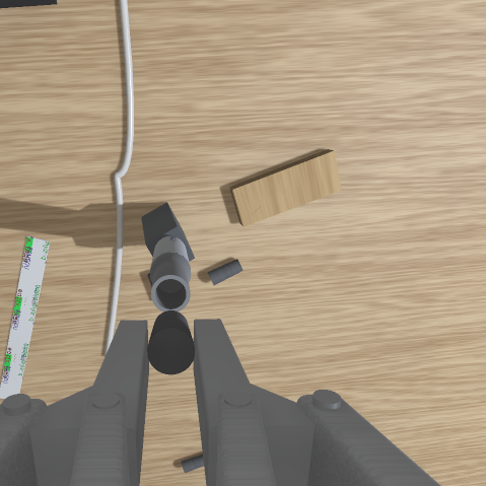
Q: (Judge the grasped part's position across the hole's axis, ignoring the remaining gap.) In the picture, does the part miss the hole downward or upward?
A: It misses downward in the picture.
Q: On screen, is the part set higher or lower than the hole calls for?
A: lower
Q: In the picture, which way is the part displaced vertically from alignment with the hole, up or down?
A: Down
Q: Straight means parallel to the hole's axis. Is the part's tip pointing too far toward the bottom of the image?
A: Yes
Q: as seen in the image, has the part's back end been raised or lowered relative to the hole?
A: it's been raised.
